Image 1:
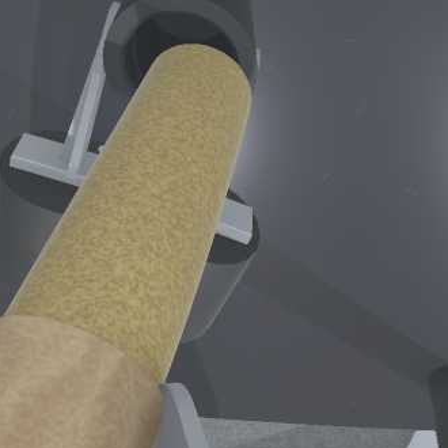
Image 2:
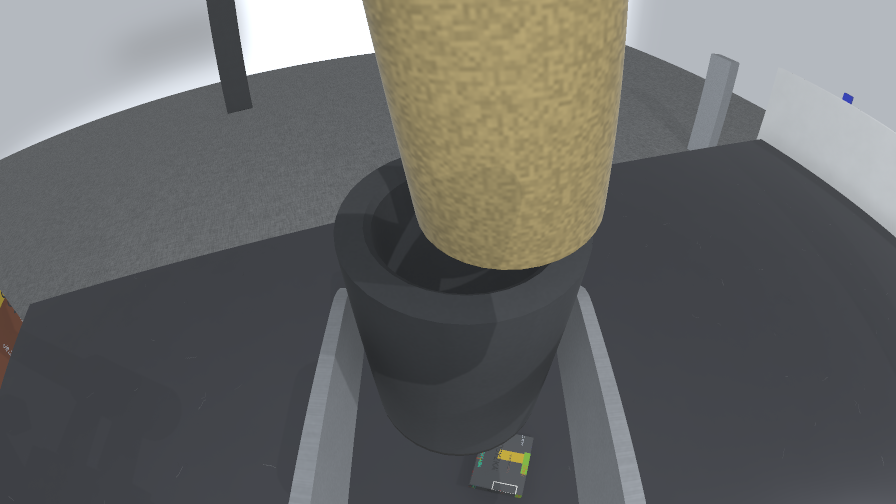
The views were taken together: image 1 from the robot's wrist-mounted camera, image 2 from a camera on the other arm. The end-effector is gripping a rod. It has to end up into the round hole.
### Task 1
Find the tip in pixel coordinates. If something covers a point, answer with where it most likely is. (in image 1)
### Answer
(198, 92)

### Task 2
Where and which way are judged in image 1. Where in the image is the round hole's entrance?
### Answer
(179, 65)

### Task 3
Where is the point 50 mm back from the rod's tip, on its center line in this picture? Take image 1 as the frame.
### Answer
(156, 192)

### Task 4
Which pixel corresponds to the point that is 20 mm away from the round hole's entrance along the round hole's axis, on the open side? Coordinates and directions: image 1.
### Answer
(173, 96)

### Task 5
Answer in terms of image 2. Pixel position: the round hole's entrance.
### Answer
(463, 215)

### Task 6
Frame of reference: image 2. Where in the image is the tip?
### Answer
(509, 194)

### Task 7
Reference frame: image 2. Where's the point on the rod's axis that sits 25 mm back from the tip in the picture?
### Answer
(500, 53)

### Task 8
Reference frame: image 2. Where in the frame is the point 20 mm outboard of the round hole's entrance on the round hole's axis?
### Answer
(466, 117)

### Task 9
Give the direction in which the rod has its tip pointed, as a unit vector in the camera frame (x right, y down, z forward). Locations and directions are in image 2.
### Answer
[0.13, 0.66, 0.74]

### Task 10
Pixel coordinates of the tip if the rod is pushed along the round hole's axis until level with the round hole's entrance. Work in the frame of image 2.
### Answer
(505, 226)

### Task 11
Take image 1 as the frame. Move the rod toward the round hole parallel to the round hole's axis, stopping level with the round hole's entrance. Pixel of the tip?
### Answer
(199, 81)

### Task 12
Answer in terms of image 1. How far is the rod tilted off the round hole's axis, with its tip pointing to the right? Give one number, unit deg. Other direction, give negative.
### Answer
7.7

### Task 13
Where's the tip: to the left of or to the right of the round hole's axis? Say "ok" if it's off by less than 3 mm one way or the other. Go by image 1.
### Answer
Right

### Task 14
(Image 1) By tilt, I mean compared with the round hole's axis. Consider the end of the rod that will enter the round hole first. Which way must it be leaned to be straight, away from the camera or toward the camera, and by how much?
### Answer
Away from the camera, 2.1°

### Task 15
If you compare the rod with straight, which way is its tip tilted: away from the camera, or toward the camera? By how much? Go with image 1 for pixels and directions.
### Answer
Toward the camera, 2.1 degrees

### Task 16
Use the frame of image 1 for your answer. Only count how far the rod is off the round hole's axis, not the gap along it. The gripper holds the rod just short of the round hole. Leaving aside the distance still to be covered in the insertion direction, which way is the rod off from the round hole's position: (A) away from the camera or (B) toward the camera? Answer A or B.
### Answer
A
